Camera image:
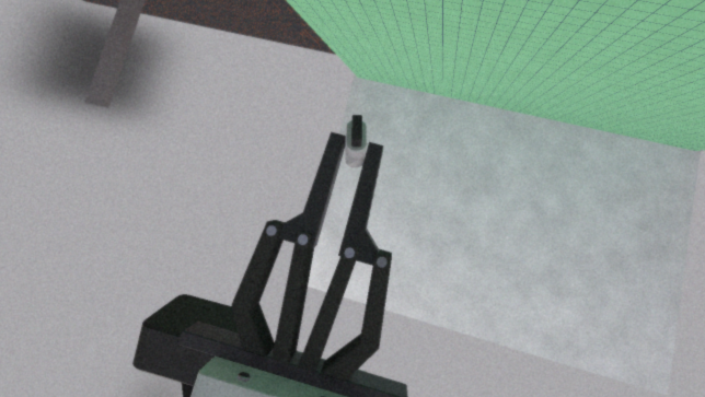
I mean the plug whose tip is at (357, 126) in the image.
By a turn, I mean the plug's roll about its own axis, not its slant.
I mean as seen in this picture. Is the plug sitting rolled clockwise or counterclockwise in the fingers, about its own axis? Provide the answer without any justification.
counterclockwise
